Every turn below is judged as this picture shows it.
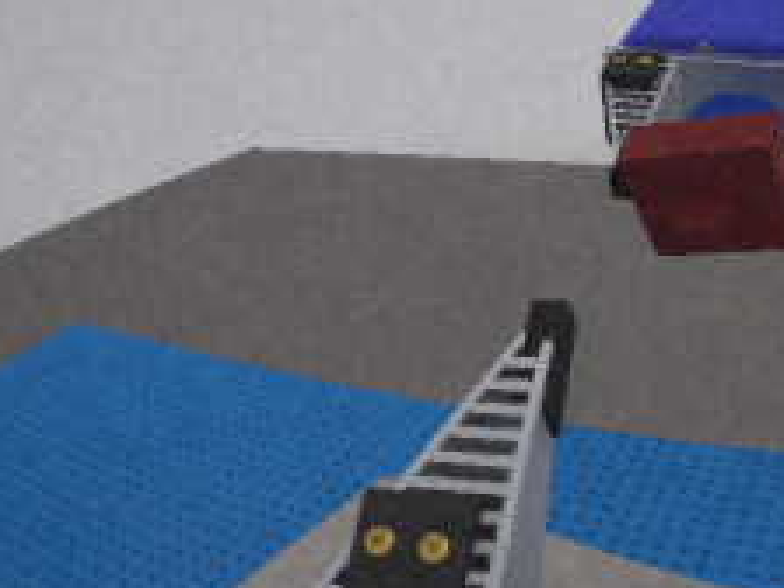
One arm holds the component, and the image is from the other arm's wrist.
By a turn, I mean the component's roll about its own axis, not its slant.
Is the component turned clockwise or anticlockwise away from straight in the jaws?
anticlockwise
